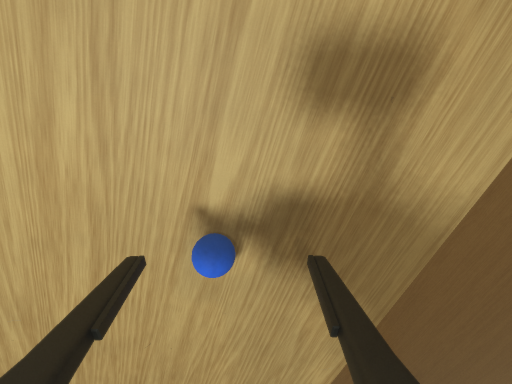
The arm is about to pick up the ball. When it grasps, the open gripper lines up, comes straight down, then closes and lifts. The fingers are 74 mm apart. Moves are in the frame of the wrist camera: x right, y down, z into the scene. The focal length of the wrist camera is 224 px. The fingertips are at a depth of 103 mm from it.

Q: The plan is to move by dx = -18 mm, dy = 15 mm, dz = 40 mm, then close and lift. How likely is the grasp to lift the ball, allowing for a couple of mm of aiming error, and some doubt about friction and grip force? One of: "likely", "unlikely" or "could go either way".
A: unlikely

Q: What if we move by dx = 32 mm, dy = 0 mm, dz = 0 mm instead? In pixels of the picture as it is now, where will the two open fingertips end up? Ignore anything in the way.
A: (216, 259) and (376, 259)

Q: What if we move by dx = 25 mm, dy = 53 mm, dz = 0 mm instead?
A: (201, 375) and (361, 372)

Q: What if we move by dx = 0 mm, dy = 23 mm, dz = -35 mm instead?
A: (88, 370) and (332, 366)

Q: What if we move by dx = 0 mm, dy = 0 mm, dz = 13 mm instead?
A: (158, 251) and (301, 251)

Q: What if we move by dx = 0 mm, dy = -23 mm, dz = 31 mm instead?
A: (171, 205) and (295, 205)
